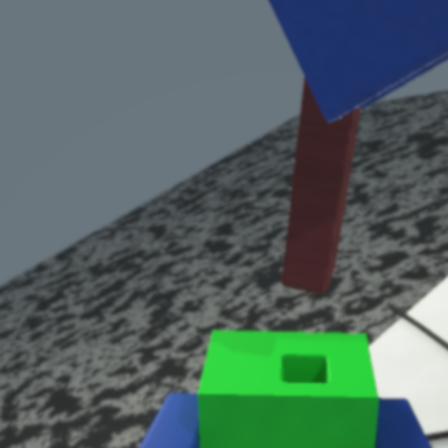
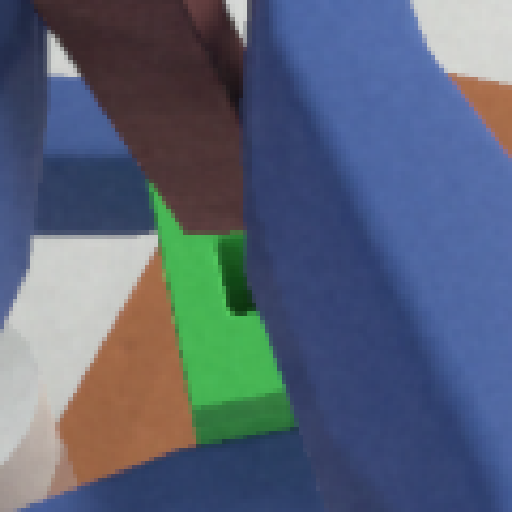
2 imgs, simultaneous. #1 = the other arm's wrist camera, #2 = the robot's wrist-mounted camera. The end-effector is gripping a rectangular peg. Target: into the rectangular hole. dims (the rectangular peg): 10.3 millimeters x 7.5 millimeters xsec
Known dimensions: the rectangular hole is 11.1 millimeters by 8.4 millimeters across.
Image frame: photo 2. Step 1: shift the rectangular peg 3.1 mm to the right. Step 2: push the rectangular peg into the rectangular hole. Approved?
No. Swing the rectangular peg's back end 7.8° to the right and 6.2° away from the viewer, pivoting on its tip. Twist it 11.6° anticlockwise, as seen from its back end. Then make that move, and slide it straight in.
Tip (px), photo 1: (308, 278)
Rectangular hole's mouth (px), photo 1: (305, 368)
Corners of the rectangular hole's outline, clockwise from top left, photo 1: (283, 354), (326, 355), (328, 382), (282, 381)
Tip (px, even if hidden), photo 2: (239, 195)
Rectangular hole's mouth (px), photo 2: (276, 267)
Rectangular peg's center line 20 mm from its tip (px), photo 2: (199, 123)
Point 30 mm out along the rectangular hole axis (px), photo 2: (270, 134)
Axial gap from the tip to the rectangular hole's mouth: 18.5 mm
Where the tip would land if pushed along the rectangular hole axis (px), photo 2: (245, 272)
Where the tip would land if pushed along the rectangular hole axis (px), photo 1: (305, 375)
